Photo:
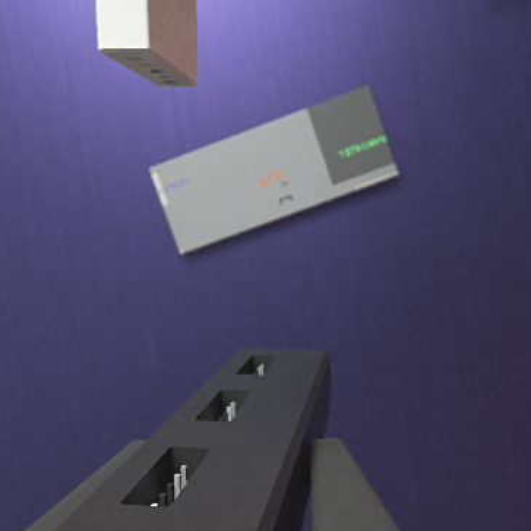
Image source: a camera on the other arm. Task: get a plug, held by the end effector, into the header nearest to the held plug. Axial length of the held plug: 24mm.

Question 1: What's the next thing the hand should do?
It's lined up and straight, so slide it straight in.
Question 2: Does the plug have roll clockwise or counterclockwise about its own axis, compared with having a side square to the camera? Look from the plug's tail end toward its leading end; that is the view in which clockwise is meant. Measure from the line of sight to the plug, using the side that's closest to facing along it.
Clockwise
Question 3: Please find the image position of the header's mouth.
(169, 473)
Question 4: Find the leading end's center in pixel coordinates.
(154, 71)
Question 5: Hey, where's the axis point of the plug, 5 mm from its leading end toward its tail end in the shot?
(152, 24)
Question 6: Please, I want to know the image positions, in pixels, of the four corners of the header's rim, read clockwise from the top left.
(170, 446), (211, 448), (169, 507), (118, 504)
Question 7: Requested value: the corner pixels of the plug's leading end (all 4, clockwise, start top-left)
(97, 51), (150, 51), (199, 86), (157, 87)
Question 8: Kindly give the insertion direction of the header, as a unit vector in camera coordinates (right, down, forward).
[-0.01, 0.98, 0.20]
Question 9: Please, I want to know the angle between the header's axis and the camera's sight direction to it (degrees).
67°
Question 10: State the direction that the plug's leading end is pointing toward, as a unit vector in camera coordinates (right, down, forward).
[-0.01, 0.98, 0.20]
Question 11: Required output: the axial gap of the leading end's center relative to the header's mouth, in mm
49 mm
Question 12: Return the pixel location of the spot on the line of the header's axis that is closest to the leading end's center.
(154, 71)
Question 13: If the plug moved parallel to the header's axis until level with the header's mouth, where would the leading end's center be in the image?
(169, 473)
